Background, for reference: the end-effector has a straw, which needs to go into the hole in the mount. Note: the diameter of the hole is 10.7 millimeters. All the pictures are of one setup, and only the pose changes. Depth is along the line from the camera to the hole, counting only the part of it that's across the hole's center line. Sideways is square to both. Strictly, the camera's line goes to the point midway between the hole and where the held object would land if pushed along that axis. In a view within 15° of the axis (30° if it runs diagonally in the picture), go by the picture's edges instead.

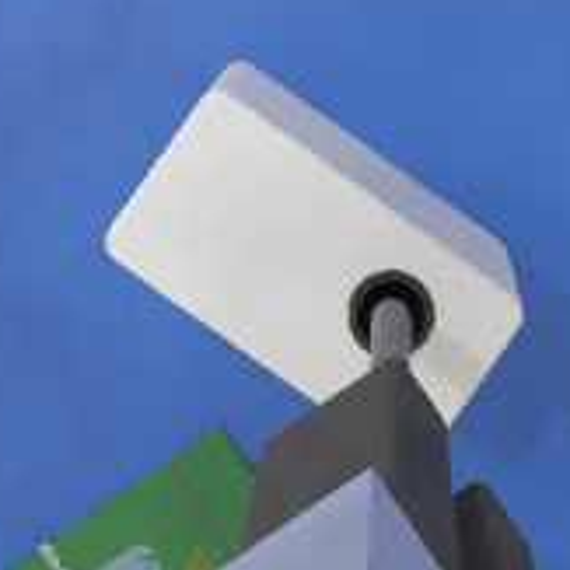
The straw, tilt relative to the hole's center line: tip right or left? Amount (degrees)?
0 degrees

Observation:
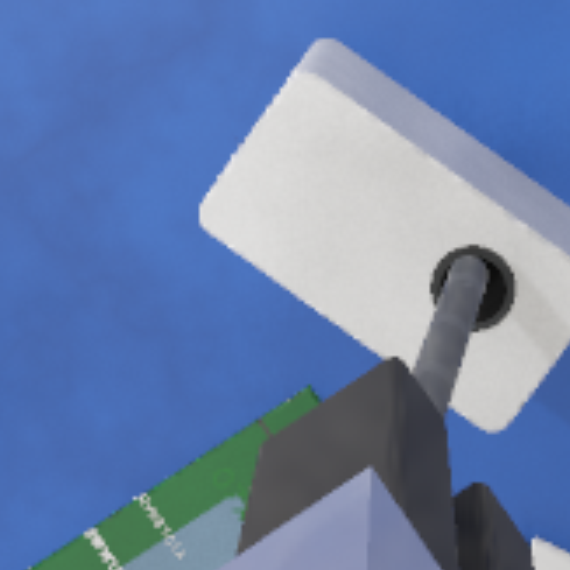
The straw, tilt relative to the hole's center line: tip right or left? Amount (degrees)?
Right, 7 degrees

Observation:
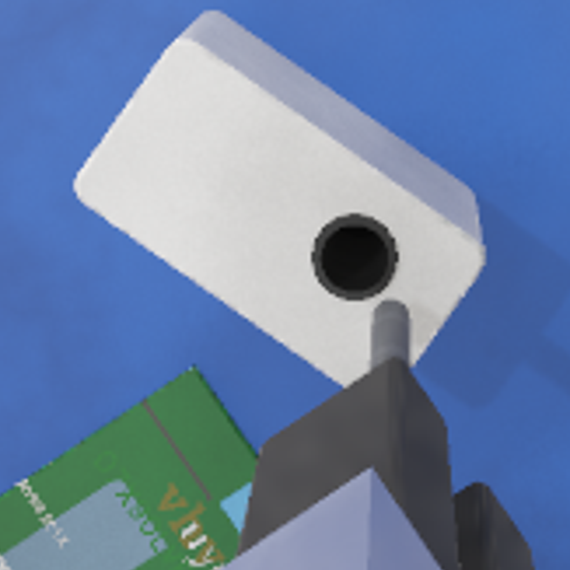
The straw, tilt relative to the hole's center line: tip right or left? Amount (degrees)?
0 degrees

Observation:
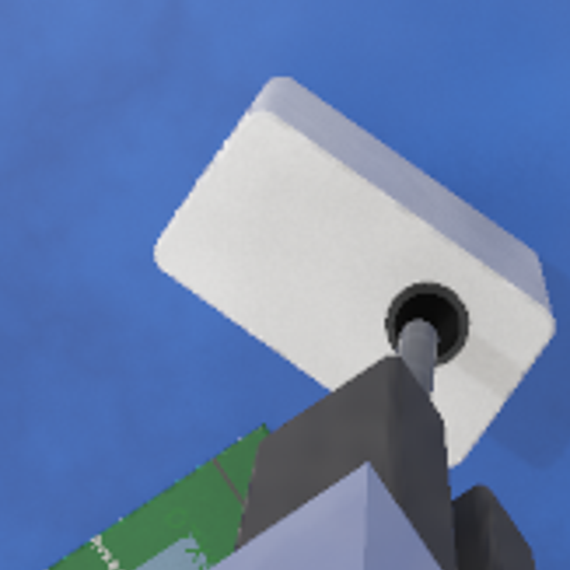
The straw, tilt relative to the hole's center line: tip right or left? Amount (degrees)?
Right, 2 degrees

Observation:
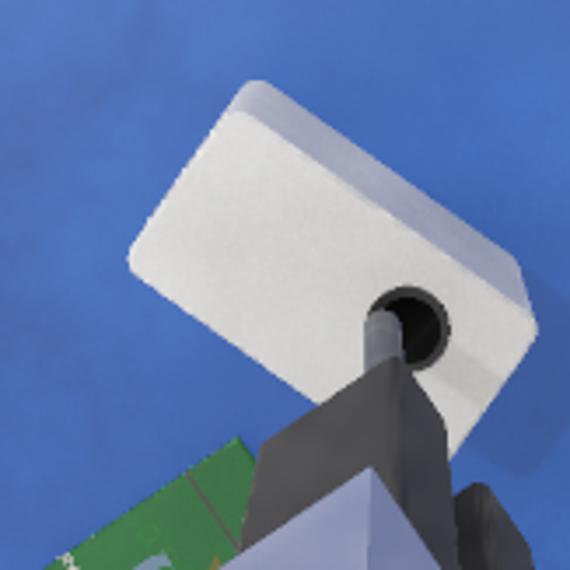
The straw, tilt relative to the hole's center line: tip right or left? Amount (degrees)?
Left, 1 degree

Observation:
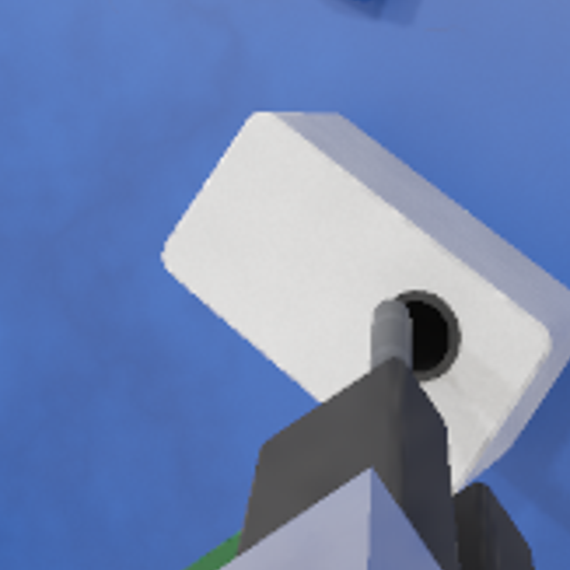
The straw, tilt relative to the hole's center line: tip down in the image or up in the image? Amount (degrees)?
Up, 17 degrees

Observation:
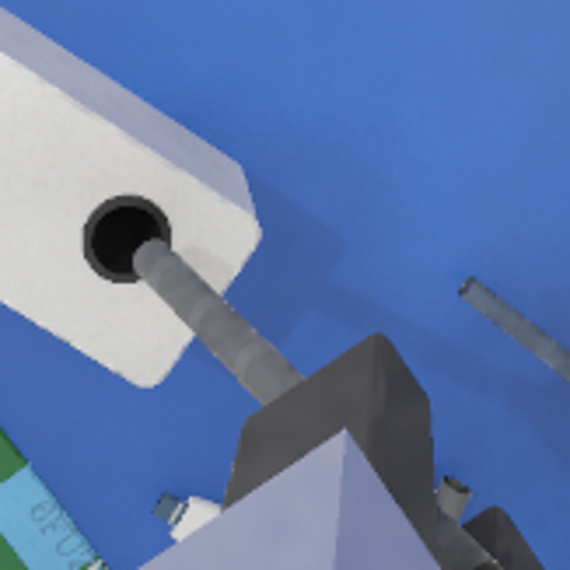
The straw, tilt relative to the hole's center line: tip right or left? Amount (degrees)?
Left, 20 degrees

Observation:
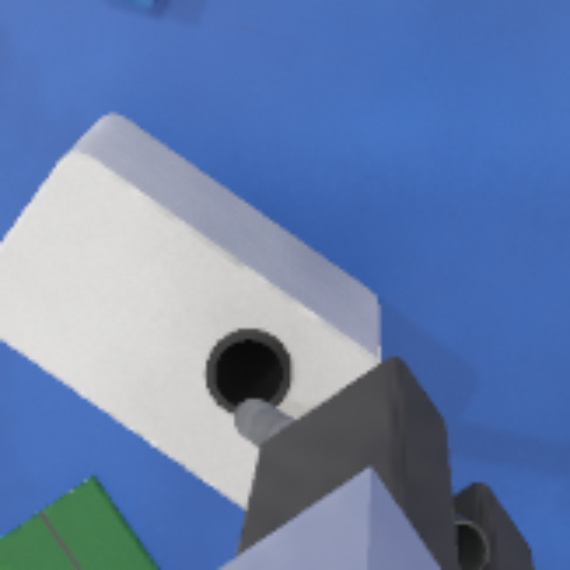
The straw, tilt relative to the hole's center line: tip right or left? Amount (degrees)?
Left, 14 degrees
